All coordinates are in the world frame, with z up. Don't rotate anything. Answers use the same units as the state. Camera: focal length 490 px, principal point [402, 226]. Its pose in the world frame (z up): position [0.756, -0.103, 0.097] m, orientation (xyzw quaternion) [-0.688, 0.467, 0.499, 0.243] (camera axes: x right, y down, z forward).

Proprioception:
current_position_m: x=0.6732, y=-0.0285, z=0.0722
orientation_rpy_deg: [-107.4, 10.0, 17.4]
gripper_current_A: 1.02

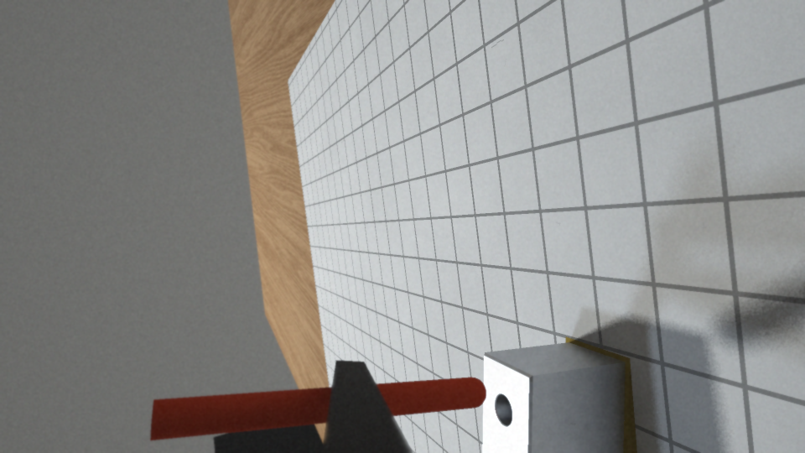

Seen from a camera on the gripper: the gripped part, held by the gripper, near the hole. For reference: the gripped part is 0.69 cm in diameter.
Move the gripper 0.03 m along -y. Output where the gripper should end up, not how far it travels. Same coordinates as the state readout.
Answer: x=0.6732, y=-0.0585, z=0.0722
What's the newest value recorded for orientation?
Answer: [-107.4, 10.0, 17.4]
